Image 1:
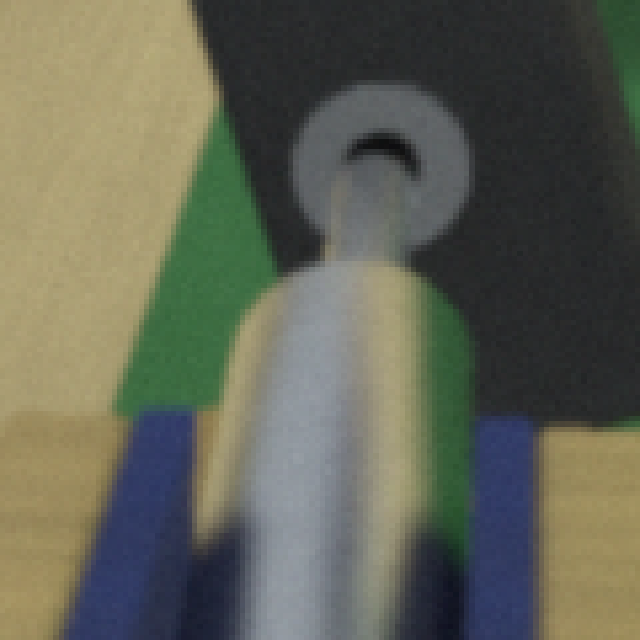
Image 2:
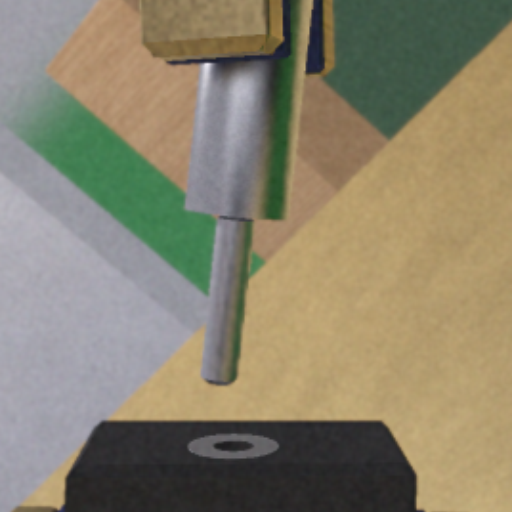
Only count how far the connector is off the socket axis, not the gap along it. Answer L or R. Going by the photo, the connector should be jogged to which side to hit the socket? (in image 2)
R

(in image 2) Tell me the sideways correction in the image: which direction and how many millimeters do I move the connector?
Right, 1.7 mm

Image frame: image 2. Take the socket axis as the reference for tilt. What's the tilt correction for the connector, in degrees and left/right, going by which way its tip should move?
5° right
